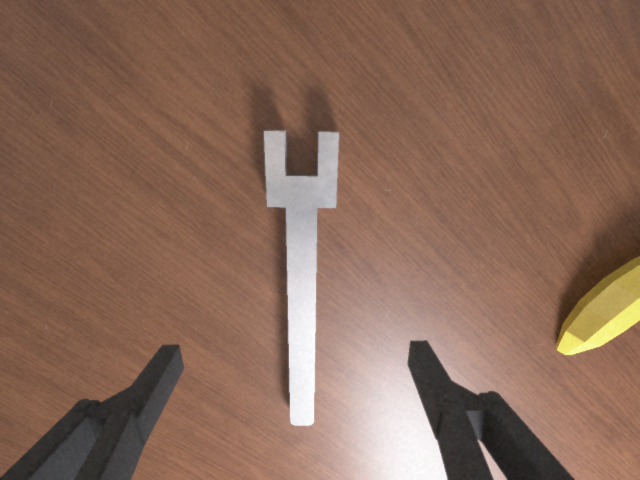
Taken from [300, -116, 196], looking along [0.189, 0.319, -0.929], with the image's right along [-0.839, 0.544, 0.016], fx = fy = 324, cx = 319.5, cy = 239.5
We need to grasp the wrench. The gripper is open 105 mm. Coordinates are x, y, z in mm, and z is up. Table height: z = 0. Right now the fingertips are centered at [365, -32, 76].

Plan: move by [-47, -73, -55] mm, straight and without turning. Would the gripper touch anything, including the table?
No.

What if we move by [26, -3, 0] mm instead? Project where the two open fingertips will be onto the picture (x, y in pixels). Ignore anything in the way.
[135, 377] and [356, 373]

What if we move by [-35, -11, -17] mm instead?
[235, 285] and [453, 282]

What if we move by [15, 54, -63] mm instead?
[251, 353] and [400, 351]

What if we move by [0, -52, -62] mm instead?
[162, 224] and [340, 222]
